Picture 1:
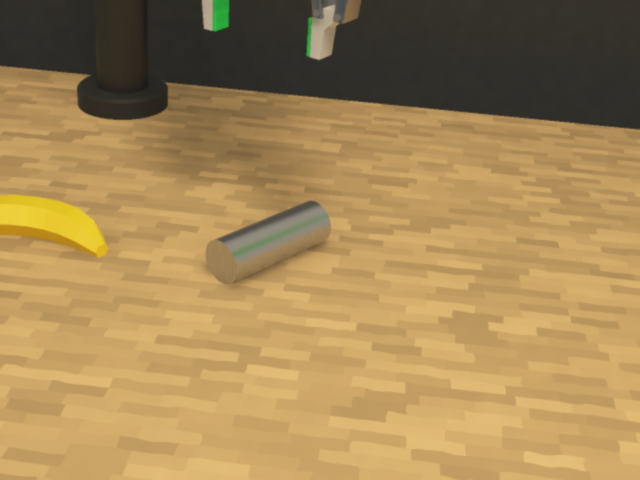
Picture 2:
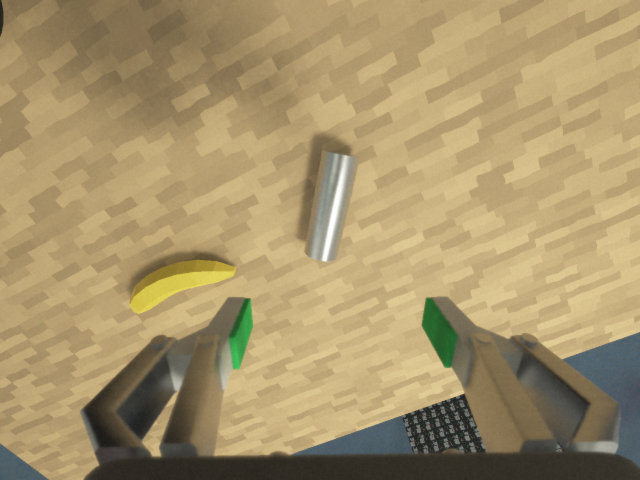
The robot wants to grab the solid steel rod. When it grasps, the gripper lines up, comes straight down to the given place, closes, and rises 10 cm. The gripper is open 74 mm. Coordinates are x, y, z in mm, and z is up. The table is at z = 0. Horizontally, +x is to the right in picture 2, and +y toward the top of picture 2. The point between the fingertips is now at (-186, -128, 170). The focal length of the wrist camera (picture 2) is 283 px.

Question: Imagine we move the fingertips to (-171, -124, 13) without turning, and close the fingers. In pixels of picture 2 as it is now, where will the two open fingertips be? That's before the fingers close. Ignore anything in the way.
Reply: (301, 209) and (380, 209)

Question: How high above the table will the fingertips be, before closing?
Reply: 13 mm

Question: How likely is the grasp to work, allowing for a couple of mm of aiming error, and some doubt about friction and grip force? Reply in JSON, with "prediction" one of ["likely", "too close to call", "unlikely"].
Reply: {"prediction": "likely"}

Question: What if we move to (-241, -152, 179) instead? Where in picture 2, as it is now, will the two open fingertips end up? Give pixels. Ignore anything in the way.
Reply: (121, 374) and (295, 372)

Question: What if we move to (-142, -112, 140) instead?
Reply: (347, 249) and (490, 249)

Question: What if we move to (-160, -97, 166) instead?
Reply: (310, 240) and (491, 240)

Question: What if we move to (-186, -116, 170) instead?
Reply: (249, 288) and (426, 287)

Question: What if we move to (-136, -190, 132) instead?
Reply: (351, 357) and (467, 357)

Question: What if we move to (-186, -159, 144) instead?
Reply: (266, 331) and (399, 331)

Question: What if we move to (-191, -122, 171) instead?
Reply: (237, 301) and (413, 301)

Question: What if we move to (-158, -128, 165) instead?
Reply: (317, 305) and (481, 304)
